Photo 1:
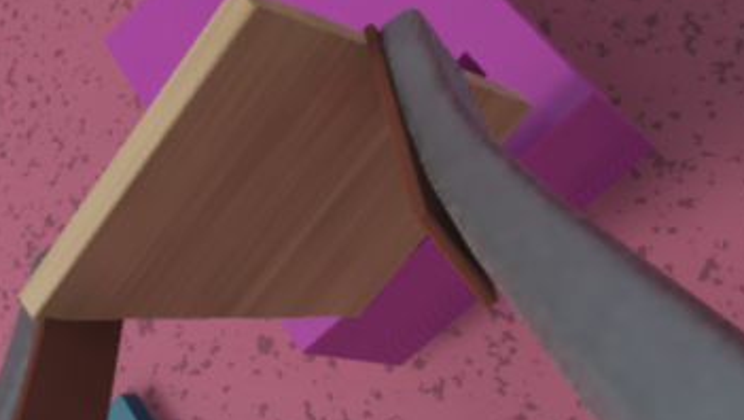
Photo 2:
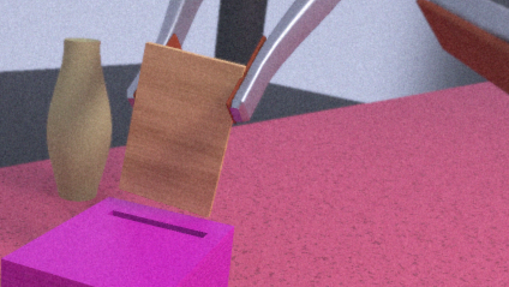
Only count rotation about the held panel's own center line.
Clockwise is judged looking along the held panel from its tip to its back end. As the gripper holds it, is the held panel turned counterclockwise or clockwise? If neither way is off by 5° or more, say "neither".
clockwise
